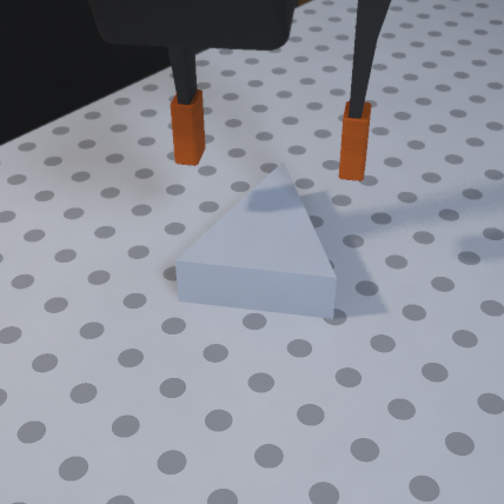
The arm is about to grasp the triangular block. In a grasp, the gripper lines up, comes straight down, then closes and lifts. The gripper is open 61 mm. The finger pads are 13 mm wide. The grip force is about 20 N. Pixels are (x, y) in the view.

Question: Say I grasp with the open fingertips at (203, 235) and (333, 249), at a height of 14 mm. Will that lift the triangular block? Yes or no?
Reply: Yes
